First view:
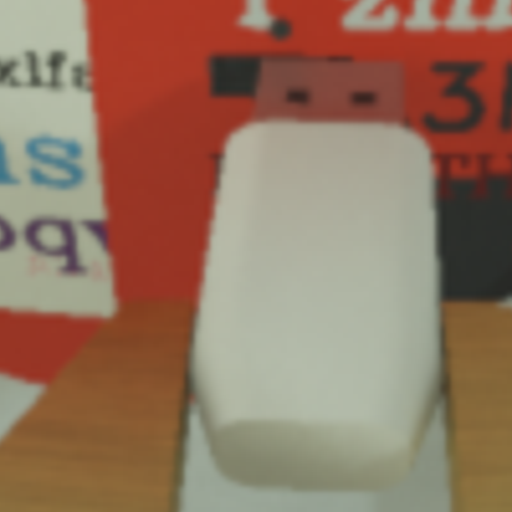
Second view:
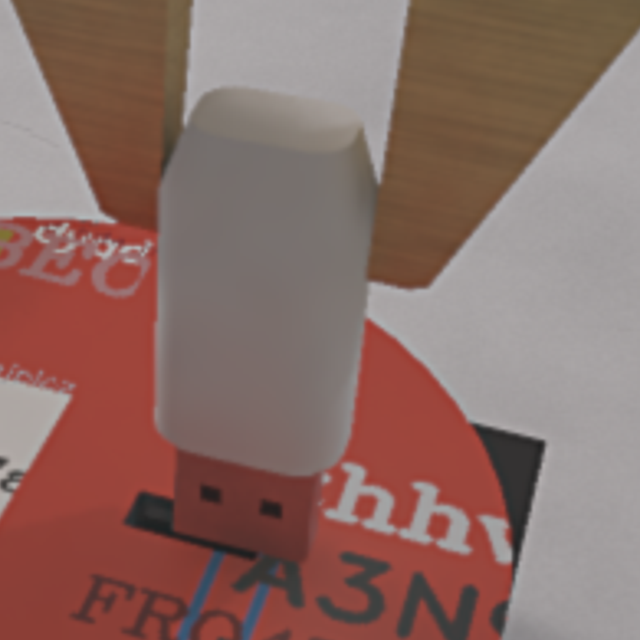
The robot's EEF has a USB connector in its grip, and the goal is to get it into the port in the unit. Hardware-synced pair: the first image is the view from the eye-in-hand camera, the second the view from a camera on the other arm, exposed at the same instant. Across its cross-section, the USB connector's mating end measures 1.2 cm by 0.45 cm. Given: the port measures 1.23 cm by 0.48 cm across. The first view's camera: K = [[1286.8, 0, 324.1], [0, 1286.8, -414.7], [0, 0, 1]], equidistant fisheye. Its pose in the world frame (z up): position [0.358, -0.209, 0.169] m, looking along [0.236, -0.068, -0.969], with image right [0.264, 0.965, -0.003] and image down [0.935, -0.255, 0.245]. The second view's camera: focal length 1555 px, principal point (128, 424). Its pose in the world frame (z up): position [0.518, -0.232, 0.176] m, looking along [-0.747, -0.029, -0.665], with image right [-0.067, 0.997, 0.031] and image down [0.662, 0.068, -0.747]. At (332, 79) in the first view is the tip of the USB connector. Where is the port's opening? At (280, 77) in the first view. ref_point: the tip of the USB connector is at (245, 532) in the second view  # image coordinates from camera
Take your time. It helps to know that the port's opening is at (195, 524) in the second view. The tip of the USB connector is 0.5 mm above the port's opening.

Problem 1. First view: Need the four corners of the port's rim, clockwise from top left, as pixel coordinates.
(207, 52), (353, 55), (352, 99), (209, 97)
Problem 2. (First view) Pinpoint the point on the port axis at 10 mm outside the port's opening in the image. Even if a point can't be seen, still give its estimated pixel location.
(276, 149)
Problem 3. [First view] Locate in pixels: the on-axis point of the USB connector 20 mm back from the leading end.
(324, 235)
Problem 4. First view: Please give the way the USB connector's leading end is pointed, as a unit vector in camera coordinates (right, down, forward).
[0.03, -0.24, 0.97]
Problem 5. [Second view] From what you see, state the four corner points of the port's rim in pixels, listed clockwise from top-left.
(139, 489), (270, 524), (255, 562), (121, 524)
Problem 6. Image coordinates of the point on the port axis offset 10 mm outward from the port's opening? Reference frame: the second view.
(203, 441)
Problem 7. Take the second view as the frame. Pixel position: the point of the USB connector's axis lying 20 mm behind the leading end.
(258, 352)
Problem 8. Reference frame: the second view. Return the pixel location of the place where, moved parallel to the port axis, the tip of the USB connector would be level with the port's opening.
(244, 536)
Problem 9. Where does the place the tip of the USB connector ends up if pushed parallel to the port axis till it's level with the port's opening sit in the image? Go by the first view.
(332, 76)
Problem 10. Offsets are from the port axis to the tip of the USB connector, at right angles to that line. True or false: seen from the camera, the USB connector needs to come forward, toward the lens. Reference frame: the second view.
False
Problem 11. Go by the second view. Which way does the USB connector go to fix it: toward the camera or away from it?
Away from the camera, 0.8 mm.
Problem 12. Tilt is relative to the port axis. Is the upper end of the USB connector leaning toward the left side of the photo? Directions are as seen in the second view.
Yes
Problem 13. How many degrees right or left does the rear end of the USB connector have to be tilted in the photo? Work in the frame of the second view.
1.7° right.
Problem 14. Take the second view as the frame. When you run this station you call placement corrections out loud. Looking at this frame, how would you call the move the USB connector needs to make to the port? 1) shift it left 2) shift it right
1
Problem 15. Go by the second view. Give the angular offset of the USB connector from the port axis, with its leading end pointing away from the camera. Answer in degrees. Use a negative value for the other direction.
-0.8
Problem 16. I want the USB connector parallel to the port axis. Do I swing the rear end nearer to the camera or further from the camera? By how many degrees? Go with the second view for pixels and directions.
0.8 deg nearer
